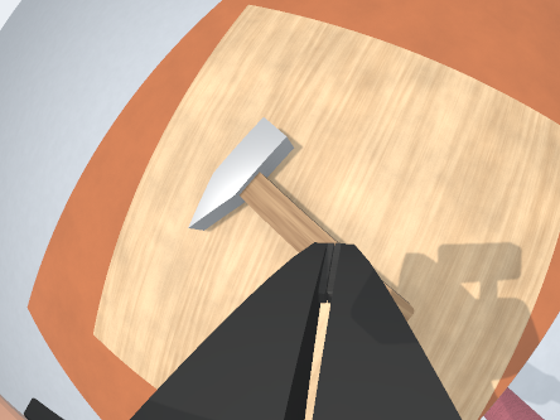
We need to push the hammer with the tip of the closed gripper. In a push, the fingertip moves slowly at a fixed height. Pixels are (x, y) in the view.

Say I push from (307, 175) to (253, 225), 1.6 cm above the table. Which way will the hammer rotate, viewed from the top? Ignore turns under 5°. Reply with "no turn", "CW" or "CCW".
CW
